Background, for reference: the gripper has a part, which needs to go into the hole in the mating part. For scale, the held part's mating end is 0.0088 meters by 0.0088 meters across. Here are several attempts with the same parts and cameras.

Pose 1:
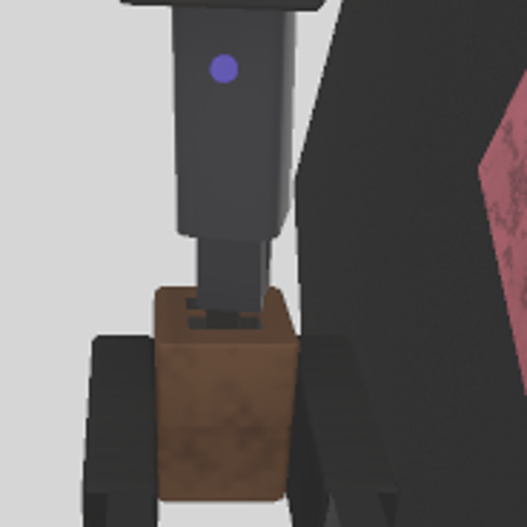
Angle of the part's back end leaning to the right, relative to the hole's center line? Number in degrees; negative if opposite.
-2
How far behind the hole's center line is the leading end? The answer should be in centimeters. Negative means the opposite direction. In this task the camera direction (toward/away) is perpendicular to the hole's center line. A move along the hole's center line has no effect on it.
0.0
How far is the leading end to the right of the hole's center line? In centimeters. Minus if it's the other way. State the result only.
0.2
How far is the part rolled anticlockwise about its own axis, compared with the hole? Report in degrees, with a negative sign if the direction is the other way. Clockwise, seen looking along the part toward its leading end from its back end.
-16
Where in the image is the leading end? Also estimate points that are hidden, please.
(234, 298)
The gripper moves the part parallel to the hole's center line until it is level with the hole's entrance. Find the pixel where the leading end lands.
(233, 313)

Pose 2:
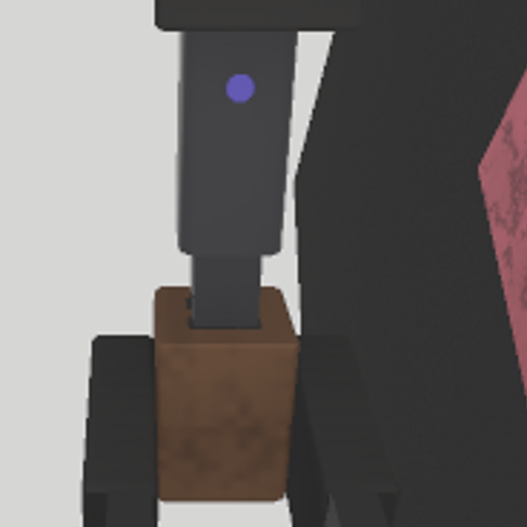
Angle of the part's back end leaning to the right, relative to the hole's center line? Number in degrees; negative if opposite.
0
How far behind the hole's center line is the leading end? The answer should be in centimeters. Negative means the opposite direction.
0.0
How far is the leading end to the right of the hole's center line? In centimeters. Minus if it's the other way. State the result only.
0.0
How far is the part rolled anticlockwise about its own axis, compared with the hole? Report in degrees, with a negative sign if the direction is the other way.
0
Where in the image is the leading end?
(222, 312)
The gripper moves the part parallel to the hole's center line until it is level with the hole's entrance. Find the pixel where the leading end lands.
(222, 313)

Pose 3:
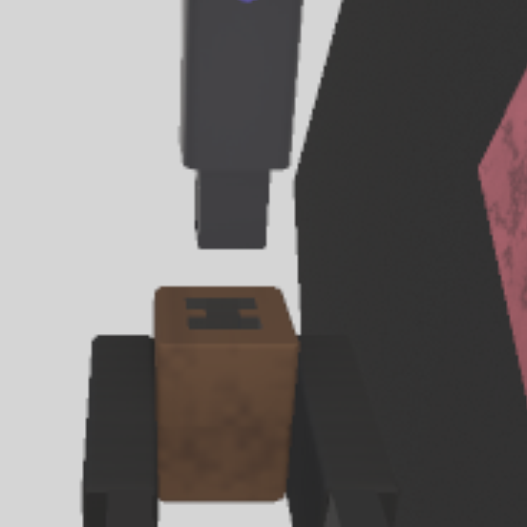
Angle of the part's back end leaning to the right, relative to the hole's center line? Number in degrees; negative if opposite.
0
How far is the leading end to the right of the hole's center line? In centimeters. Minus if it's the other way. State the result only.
0.0
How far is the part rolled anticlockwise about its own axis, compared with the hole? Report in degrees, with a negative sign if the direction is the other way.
0
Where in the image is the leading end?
(228, 237)
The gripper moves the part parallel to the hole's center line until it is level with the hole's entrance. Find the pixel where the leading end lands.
(224, 313)

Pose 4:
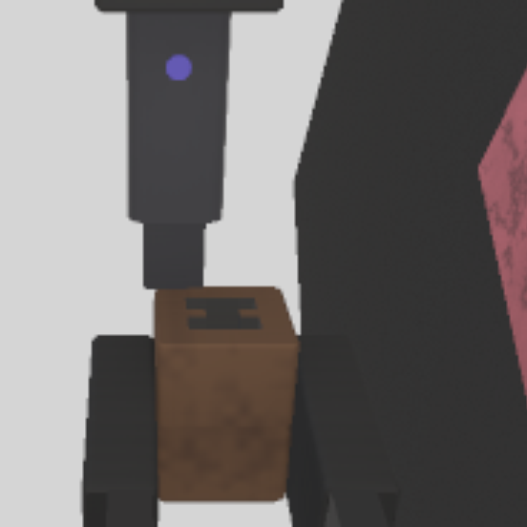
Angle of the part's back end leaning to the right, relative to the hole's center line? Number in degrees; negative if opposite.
0
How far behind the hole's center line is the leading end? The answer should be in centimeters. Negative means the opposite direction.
1.1
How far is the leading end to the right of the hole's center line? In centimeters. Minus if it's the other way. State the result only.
-0.7
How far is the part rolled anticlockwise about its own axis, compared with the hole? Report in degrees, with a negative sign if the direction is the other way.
0
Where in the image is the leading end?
(172, 276)
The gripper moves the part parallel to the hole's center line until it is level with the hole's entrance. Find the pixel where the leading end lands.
(172, 279)

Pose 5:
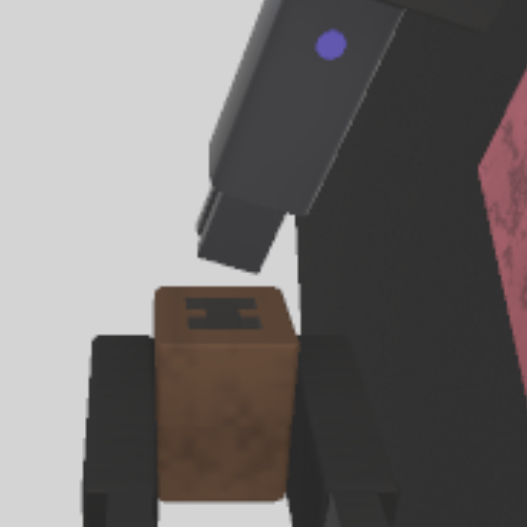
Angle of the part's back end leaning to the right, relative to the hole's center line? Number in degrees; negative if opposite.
18
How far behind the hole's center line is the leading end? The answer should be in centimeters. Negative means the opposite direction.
0.2
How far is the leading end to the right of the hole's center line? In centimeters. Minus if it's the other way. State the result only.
0.0
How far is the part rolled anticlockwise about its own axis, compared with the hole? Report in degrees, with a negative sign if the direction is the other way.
-1
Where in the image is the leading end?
(226, 250)
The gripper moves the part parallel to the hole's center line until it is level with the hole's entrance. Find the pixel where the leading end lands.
(223, 306)

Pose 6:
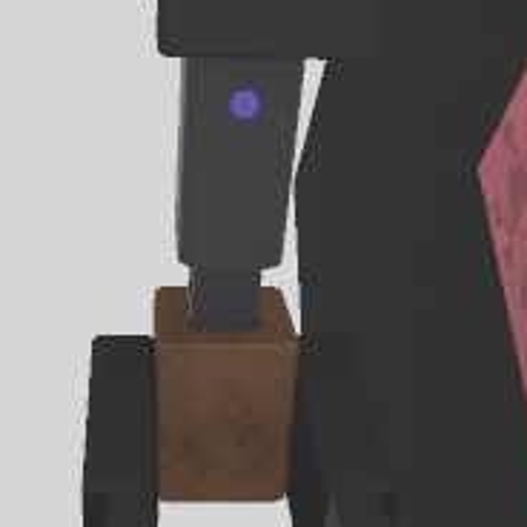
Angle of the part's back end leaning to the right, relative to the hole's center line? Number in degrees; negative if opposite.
1
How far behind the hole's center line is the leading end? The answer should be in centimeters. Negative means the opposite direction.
-0.2
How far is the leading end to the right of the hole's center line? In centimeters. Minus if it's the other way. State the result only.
0.0
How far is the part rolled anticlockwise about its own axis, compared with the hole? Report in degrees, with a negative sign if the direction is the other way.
0
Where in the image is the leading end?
(220, 313)
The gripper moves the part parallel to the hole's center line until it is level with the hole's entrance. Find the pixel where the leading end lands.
(220, 318)

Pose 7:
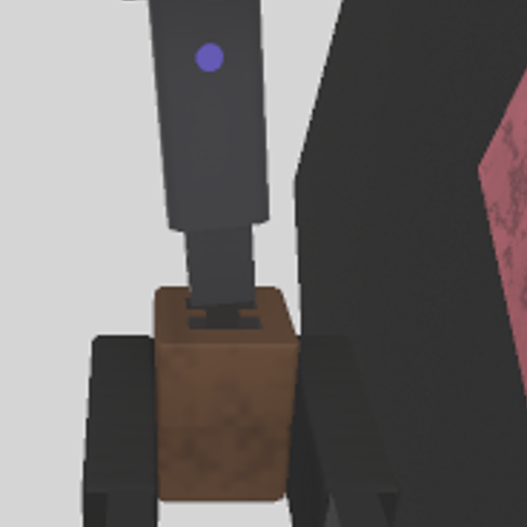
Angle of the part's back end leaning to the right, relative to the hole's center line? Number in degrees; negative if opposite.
-6
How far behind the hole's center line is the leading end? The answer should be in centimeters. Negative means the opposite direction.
0.1
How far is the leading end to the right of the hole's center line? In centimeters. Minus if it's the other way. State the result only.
0.0
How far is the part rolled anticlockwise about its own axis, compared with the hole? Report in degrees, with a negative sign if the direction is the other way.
0
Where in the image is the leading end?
(220, 293)
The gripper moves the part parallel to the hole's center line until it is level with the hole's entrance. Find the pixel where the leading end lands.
(220, 309)
